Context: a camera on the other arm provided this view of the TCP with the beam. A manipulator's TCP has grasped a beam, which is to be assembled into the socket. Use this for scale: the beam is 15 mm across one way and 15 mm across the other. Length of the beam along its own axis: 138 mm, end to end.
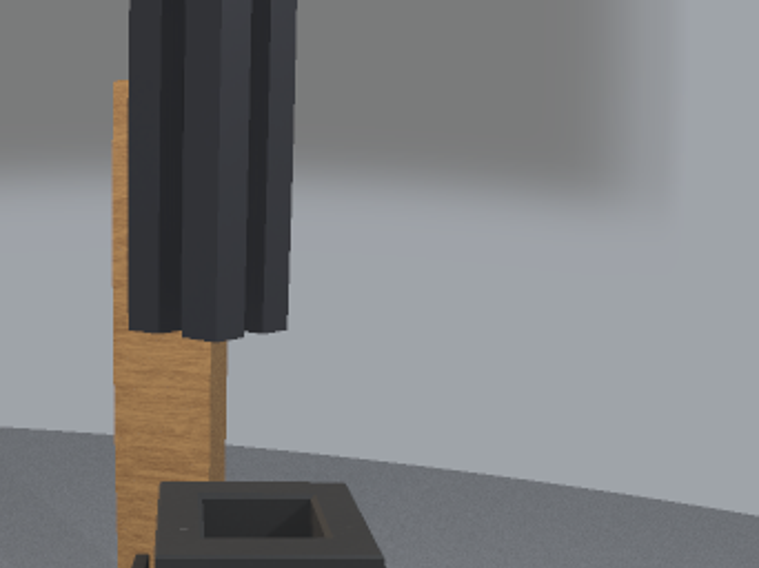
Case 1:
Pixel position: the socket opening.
(261, 514)
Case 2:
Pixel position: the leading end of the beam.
(208, 329)
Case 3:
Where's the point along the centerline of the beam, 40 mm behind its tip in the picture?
(213, 31)
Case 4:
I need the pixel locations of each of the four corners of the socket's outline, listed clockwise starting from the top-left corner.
(202, 494), (310, 495), (327, 536), (204, 536)
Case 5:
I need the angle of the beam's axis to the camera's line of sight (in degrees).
81 degrees
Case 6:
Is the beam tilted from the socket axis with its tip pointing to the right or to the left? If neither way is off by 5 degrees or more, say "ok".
ok
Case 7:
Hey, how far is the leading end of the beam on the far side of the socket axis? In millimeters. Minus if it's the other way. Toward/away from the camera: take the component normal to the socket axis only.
5.7
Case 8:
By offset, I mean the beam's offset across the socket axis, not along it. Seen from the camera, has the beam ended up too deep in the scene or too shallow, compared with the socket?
Too deep
